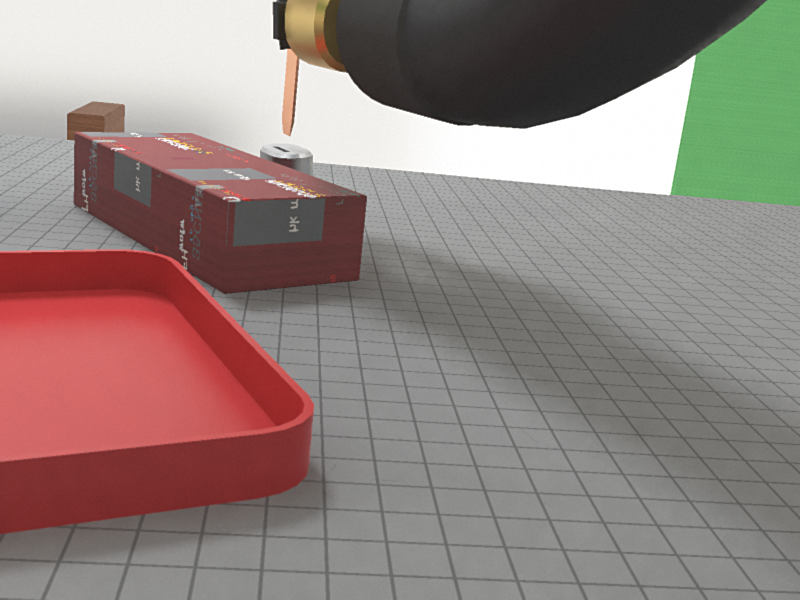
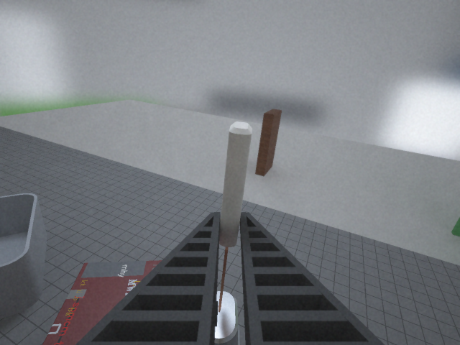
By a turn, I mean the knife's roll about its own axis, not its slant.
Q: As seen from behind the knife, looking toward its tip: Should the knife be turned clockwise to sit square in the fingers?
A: no
